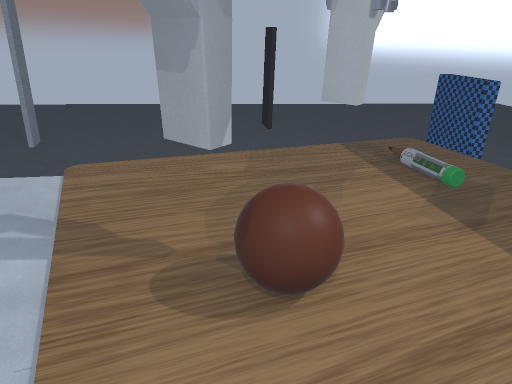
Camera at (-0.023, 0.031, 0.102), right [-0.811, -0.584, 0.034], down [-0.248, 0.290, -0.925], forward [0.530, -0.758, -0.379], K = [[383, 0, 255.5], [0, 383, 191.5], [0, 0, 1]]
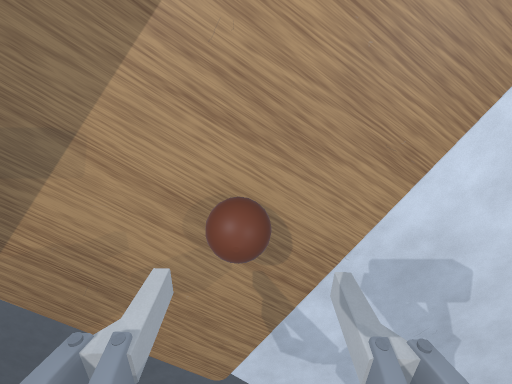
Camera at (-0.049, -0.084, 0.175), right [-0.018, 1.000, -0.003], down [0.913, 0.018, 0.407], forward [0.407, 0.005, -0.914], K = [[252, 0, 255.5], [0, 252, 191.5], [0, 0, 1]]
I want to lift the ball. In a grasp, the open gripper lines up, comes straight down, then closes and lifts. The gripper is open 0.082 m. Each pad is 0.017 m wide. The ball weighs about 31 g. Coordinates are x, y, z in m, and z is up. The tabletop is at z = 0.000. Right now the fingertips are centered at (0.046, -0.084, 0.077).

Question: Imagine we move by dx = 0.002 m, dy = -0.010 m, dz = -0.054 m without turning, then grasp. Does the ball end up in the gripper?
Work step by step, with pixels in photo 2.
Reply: Open fingertips: (182, 228) and (297, 231)
Their height above the table: 0.023 m
Way in: clear.
The fingers overlap it by 0.023 m from their tips.
Width at the pads: 0.046 m
Once gripped, the pads press on it head-on.
Weight: about 31 g
Center of mass: (238, 229), 0.001 m horizontally from the middle of where it's gripped
The pads can hold that.
Answer: Yes

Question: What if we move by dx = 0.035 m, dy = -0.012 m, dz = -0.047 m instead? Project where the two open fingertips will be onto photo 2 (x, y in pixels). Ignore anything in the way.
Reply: (181, 271) and (292, 273)

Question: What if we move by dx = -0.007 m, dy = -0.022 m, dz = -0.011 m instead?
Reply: (135, 255) and (286, 258)
